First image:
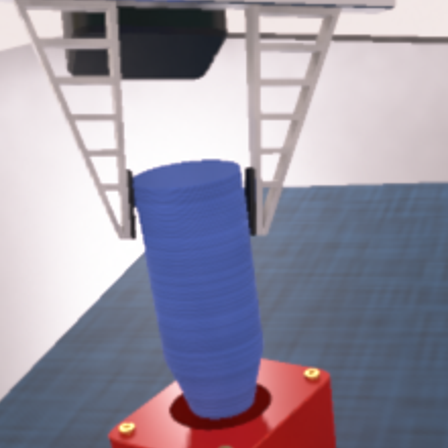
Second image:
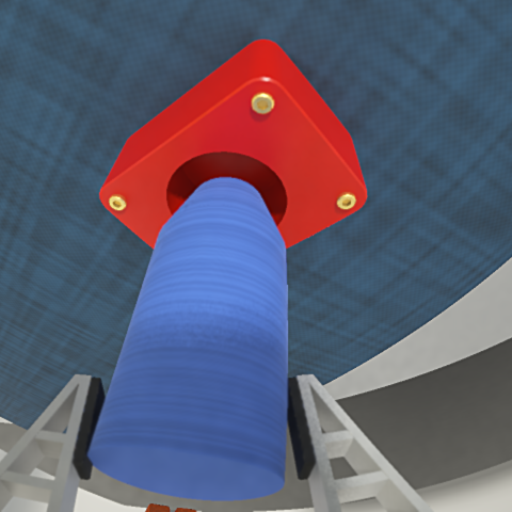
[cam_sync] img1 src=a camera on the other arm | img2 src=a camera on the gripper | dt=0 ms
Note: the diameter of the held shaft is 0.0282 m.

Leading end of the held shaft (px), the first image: (222, 403)
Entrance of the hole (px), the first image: (220, 403)
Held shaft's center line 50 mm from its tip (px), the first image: (195, 234)
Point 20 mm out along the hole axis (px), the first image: (210, 341)
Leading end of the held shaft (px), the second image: (227, 207)
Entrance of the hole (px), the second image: (226, 202)
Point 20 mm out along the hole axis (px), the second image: (216, 262)
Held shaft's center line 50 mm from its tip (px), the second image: (199, 391)
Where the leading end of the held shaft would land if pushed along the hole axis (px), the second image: (227, 205)
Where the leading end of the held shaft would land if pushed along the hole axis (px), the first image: (222, 405)
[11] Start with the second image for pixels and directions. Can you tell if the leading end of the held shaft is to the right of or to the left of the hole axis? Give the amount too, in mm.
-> 0 mm
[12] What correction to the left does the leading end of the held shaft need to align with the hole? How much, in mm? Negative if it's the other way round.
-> 0
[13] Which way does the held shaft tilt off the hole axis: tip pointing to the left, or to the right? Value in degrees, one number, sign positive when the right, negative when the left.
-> 0
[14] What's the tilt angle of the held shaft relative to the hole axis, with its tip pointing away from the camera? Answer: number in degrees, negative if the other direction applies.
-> 2
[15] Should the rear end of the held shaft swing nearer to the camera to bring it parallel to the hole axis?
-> No
